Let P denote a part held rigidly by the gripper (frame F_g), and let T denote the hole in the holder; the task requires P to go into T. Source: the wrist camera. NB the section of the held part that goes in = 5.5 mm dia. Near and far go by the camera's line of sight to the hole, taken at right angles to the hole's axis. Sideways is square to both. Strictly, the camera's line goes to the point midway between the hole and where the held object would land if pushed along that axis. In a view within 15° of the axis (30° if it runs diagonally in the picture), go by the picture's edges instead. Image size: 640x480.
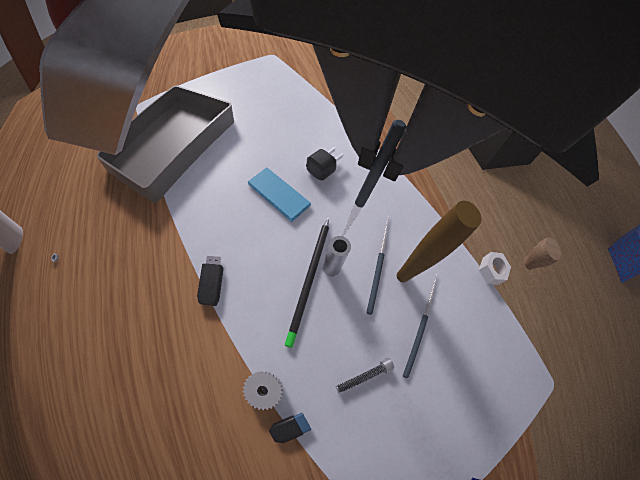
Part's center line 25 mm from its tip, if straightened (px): (348, 220)
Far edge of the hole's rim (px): (342, 239)
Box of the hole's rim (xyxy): [333, 239, 347, 252]
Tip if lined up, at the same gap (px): (345, 233)
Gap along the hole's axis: 22 mm
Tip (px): (341, 237)
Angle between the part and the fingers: 13°
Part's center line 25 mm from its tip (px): (350, 221)
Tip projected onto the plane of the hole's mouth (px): (336, 250)

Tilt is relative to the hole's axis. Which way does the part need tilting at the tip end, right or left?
Right

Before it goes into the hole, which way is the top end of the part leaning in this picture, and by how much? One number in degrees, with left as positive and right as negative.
-3°
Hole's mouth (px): (340, 245)

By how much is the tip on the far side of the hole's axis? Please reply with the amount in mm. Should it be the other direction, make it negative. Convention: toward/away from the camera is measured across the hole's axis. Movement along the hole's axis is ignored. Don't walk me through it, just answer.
-5

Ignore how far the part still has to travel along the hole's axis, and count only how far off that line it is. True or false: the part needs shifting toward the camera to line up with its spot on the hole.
False
